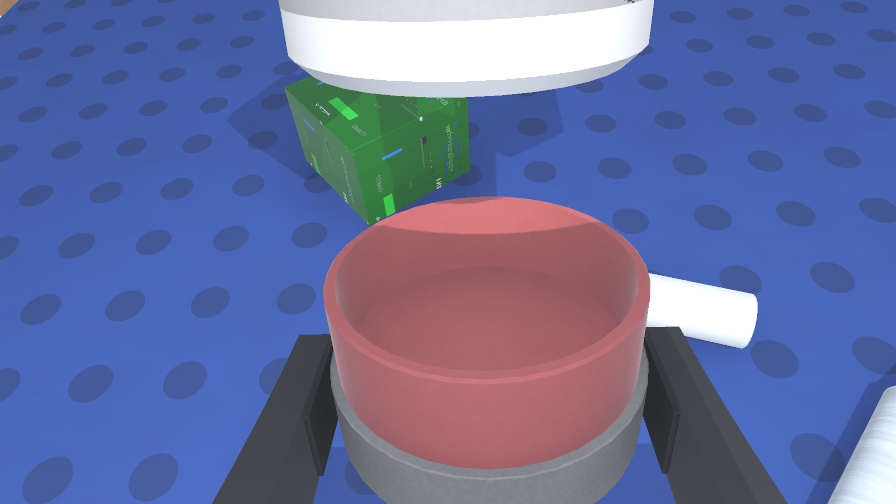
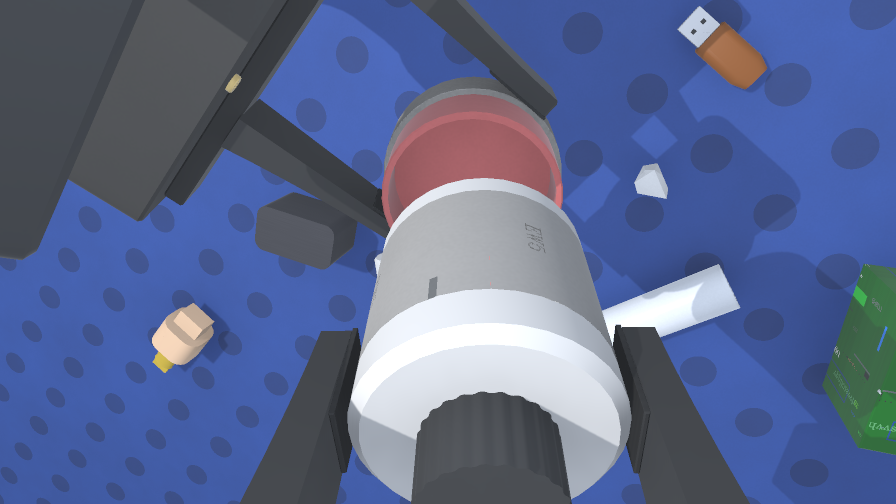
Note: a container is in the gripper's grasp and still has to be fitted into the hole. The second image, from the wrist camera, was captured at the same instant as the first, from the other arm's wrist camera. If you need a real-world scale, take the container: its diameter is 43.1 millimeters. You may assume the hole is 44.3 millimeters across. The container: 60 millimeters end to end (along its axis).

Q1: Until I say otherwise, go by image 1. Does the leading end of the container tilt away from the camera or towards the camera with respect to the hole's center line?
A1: Towards
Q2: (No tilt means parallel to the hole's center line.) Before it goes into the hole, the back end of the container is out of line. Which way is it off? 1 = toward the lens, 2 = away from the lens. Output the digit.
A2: 2
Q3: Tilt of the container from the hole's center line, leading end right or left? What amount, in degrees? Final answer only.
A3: 1 degree left
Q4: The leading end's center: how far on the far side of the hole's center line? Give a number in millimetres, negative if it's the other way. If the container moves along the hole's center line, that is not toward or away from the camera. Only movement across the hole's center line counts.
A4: 2
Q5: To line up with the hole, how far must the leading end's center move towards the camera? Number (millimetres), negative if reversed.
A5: 2
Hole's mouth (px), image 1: (483, 267)
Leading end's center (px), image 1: (466, 55)
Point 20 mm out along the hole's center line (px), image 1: (479, 140)
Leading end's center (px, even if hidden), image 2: (481, 263)
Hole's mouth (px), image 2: (471, 200)
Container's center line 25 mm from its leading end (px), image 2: (484, 339)
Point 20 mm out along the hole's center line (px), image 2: (471, 238)
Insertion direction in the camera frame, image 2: [0.04, -0.51, 0.86]
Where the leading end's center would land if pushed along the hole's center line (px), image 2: (480, 201)
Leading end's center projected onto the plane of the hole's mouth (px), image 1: (474, 260)
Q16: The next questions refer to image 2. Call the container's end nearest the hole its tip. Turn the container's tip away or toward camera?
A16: away
